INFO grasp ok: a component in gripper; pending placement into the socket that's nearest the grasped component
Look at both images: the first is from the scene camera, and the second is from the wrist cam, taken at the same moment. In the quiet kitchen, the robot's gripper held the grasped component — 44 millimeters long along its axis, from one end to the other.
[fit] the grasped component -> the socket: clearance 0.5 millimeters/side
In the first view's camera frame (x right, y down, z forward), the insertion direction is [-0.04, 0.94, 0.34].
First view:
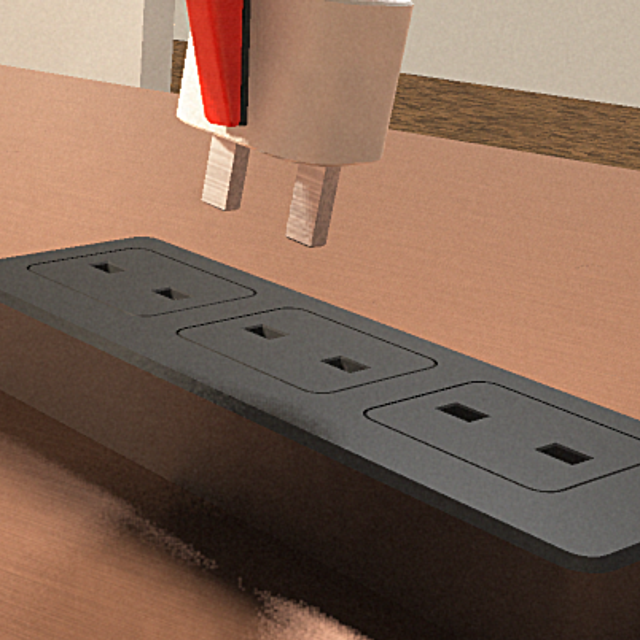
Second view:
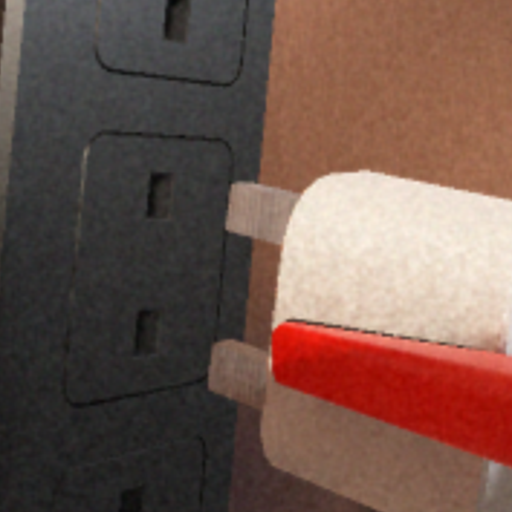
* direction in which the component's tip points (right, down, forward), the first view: [-0.14, 0.92, 0.36]

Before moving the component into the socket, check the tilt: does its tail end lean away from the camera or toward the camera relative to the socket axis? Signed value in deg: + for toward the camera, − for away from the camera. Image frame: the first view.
0

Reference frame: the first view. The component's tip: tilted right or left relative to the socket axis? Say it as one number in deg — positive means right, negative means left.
-6
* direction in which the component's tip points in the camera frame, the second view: [-0.80, -0.15, 0.58]
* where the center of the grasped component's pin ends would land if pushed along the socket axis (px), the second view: (100, 255)
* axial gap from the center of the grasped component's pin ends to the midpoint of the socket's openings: 25.4 mm
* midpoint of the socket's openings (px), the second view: (154, 265)
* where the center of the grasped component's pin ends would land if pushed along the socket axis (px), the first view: (251, 354)
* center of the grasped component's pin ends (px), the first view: (261, 224)
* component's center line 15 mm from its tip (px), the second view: (318, 313)
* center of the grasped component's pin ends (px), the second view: (225, 284)
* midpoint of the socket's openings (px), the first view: (304, 347)
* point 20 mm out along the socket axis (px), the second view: (250, 286)
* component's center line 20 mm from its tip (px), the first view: (281, 117)

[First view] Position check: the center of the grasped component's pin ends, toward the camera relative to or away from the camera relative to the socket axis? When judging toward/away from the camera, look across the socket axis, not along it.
toward

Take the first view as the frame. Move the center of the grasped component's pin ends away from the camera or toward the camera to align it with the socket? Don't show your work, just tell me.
away
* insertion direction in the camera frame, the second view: [-0.77, -0.07, 0.63]
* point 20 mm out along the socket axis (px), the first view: (313, 246)

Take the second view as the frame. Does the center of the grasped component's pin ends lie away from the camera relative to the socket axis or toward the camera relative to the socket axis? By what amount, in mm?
11.9 mm toward

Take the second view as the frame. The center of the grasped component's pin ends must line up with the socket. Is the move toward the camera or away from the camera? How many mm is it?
11.9 mm away
